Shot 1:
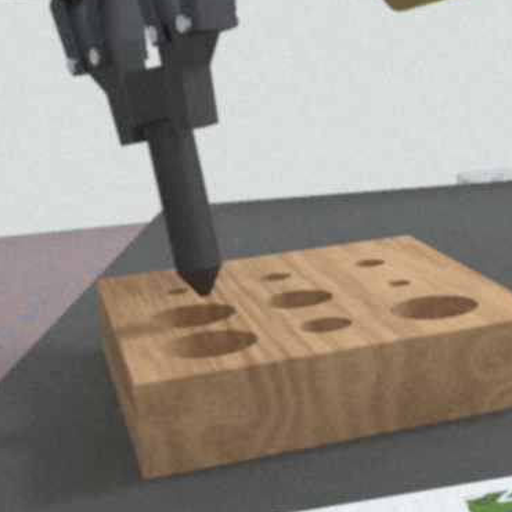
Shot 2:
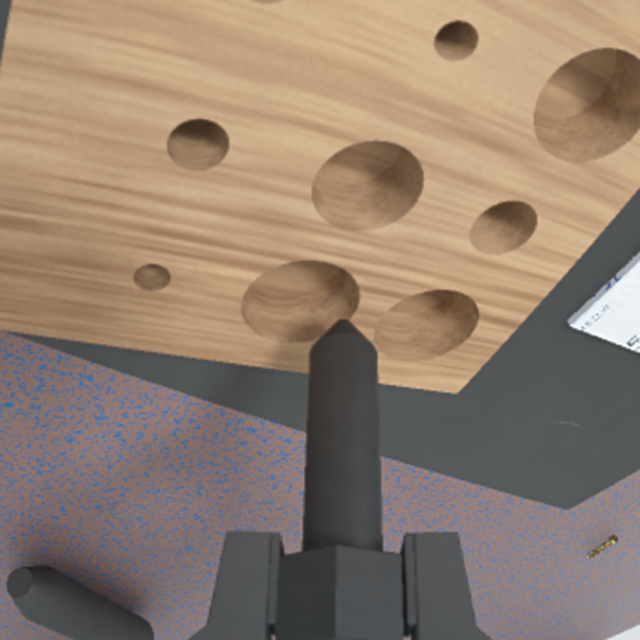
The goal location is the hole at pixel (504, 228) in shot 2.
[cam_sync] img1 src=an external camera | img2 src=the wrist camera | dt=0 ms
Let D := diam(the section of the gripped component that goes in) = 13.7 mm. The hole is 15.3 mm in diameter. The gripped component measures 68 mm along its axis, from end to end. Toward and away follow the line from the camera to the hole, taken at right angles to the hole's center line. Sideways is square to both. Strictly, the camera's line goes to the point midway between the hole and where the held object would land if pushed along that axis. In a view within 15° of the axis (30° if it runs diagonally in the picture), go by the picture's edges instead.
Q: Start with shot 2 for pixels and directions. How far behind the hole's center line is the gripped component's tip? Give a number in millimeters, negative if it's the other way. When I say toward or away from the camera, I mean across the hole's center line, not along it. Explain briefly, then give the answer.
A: Shot 2: tip at (343, 323), hole at (504, 228)
Shot 1: tip at (205, 296), hole at (325, 324)
Let g be the gap along the axis, d the offset away from shot 2's camera, and s the offset to the right in shot 2
s ≈ -38.5 mm
In shot 2 it looks 2.3 mm out along the axis: 0.74 g + 0.66 d + 0.13 s = 2.3
In shot 1 it looks 11.7 mm out along the axis: 0.96 g - 0.23 d - 0.15 s = 11.7
Solving: g = 7.0 mm, d = 3.3 mm
=> 3.3

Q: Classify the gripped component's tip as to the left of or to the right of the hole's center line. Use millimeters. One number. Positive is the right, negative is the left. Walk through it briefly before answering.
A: Tip at (343, 323), hole at (504, 228)
Gap along the axis ≈ 7.0 mm
Pushed straight in, it lands at (337, 298)
Its miss has a component of 181.5 px to the left
Scale that way ≈ 4.71 px/mm
Offset = 181.5 / 4.71 = 38.5 mm
=> -38.5
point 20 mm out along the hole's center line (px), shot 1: (319, 255)
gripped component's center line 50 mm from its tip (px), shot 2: (342, 552)
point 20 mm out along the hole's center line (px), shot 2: (538, 298)
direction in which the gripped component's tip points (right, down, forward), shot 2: [0.02, -0.80, 0.60]
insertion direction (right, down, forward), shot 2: [-0.16, -0.78, 0.60]
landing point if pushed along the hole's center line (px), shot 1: (207, 319)

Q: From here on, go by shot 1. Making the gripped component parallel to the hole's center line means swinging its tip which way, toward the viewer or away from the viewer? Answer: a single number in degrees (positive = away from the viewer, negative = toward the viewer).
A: 8

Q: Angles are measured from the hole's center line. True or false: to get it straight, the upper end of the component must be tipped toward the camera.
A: True
